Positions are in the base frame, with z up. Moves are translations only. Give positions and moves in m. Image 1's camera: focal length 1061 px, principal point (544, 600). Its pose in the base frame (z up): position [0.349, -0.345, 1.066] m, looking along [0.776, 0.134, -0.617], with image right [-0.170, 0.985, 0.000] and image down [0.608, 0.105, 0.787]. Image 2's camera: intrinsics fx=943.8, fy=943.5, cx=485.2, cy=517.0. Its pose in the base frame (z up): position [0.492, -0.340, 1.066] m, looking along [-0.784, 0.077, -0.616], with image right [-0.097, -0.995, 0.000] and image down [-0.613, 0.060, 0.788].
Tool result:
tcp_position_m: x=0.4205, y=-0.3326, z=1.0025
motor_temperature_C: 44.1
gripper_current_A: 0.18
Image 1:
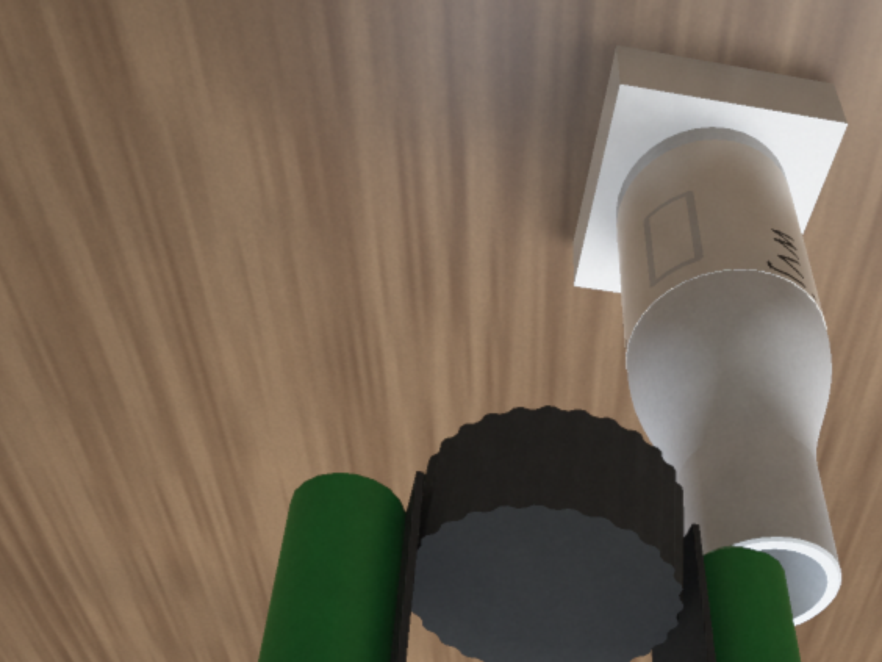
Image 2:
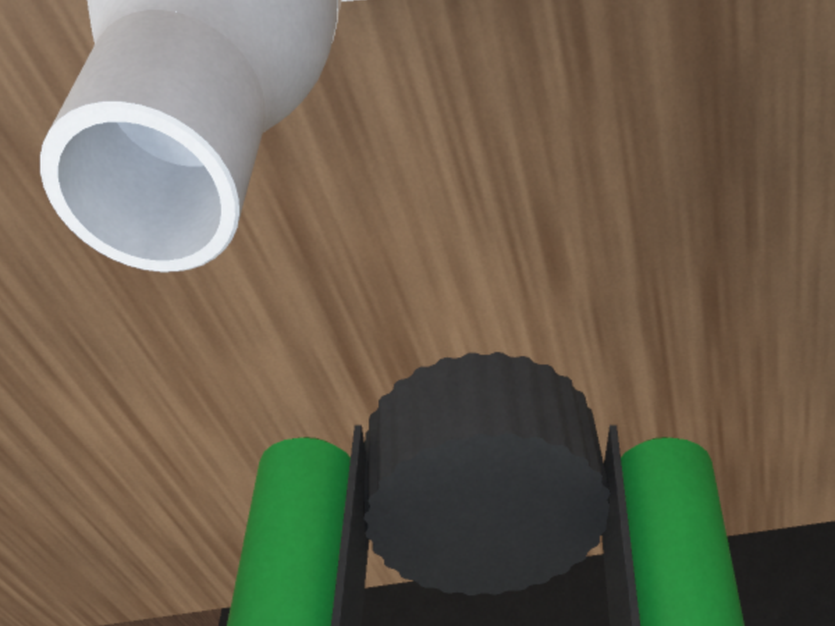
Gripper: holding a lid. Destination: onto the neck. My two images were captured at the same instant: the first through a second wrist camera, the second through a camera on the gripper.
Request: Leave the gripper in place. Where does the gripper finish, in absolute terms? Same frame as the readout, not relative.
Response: x=0.4205, y=-0.3326, z=1.0025

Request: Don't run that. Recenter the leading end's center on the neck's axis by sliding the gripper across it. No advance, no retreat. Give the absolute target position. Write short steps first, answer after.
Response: Now at x=0.4205, y=-0.3326, z=1.0025
Move by x=0.0239, y=0.0303, z=0.0000
x: 0.4205 + 0.0239 = 0.4444
y: -0.3326 + 0.0303 = -0.3023
z: 1.0025 + 0.0000 = 1.0025
Answer: x=0.4444, y=-0.3023, z=1.0025
